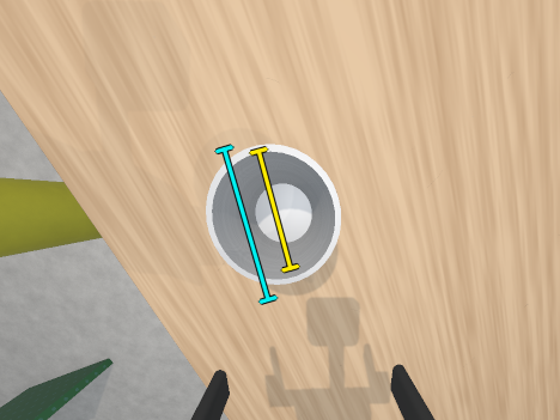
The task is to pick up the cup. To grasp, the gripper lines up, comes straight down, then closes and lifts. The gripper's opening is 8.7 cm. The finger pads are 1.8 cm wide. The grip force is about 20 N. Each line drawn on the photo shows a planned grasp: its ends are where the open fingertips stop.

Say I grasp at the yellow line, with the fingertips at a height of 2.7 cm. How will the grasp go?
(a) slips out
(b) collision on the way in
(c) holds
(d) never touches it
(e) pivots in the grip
c
